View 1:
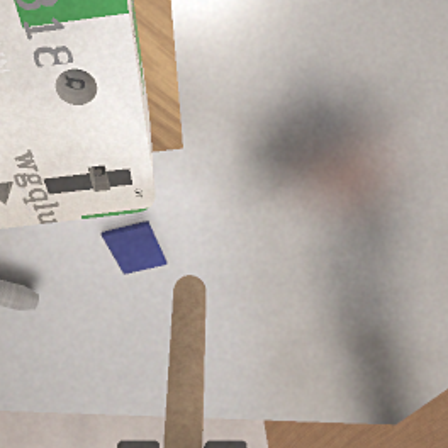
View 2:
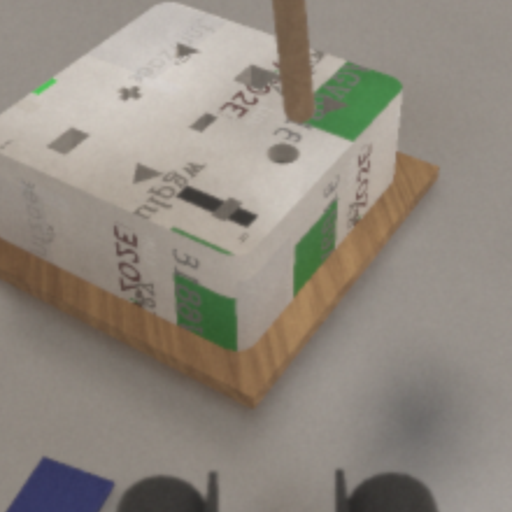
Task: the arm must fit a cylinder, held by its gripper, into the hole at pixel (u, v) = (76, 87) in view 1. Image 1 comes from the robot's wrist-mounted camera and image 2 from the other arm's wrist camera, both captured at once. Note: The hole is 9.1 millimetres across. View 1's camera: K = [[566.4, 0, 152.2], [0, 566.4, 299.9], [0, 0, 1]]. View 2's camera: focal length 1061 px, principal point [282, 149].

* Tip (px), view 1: [190, 278]
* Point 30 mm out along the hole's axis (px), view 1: [72, 184]
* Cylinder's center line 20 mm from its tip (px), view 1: [186, 359]
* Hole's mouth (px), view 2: [283, 153]
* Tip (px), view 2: [300, 120]
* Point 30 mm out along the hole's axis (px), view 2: [284, 61]
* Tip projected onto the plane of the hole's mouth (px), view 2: [297, 235]
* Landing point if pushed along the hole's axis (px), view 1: [177, 166]

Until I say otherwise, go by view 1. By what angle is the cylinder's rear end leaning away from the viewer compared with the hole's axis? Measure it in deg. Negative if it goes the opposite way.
0

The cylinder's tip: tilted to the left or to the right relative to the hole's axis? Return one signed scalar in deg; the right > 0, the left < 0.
+7

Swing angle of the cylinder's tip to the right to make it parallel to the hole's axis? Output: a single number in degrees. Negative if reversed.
-7

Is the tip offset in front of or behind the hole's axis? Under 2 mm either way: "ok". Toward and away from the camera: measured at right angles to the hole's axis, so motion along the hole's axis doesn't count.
Behind

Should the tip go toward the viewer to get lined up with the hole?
Yes

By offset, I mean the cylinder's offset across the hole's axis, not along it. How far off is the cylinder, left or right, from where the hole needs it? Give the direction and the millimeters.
22.8 mm right

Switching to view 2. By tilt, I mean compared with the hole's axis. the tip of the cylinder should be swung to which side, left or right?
left

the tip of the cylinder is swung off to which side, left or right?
right

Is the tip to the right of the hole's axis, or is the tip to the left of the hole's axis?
Right
